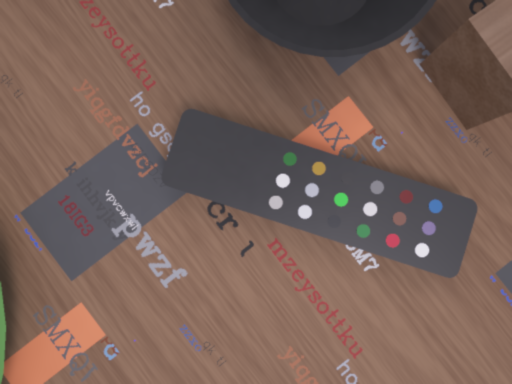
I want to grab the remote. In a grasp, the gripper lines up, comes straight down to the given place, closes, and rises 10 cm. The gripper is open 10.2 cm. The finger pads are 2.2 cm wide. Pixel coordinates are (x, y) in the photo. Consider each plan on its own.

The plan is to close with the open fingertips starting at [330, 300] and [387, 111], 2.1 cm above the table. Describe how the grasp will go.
The fingers miss it, and close on air.

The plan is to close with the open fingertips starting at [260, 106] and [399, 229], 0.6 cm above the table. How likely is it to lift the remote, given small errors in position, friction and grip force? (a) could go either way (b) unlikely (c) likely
b

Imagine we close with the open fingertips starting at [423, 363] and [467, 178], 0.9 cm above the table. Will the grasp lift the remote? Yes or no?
Yes

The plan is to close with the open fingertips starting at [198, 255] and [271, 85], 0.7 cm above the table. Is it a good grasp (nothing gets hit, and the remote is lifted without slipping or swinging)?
Yes

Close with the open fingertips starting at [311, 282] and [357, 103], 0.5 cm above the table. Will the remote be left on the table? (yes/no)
no

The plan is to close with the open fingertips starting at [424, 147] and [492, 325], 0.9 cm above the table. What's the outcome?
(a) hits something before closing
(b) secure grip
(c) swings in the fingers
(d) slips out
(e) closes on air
d
